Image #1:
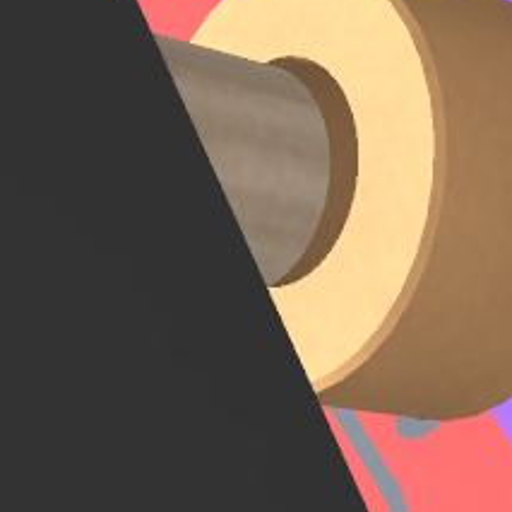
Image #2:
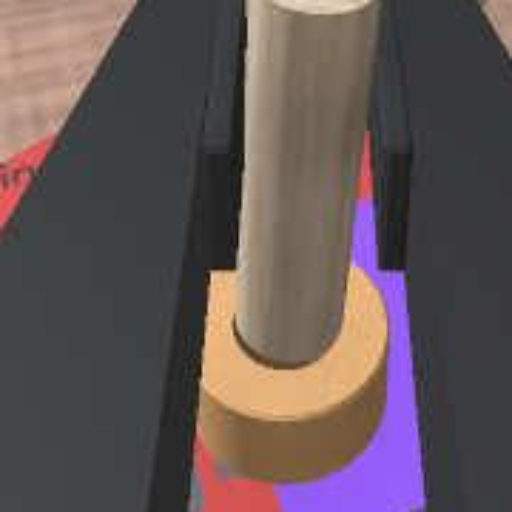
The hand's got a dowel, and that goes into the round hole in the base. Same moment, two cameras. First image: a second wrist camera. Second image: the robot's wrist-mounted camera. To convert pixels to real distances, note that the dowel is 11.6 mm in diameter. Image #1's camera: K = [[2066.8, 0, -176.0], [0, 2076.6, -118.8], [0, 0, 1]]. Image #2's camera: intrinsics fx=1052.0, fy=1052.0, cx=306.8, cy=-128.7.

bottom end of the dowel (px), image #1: (245,178)
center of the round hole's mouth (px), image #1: (278,170)
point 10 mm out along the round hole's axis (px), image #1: (119,139)
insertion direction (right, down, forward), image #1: [0.87, 0.21, 0.44]
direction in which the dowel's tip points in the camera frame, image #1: [0.84, 0.25, 0.48]
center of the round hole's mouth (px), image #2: (286,321)
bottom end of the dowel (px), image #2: (289,313)
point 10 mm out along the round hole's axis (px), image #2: (285,258)
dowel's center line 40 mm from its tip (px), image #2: (313,11)
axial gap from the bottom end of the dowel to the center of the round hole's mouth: 2.7 mm
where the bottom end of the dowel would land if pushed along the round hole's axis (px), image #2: (289,330)
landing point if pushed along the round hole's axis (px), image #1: (287,186)

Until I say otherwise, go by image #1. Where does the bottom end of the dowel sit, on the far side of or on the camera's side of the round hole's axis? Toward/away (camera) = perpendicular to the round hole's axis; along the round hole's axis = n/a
camera's side

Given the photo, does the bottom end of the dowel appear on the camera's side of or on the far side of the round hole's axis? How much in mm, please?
camera's side, 1.0 mm

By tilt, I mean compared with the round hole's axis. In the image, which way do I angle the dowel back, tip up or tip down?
Tip up

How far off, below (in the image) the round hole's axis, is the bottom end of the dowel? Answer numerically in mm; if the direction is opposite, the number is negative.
0.7

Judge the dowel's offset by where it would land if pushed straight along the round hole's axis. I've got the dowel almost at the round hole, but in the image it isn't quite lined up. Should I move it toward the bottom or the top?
top

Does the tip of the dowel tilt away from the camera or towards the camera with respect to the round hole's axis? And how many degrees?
away, 3°

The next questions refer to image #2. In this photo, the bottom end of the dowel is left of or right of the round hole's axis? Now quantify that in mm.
right, 0.3 mm

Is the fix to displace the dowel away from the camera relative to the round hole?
Yes
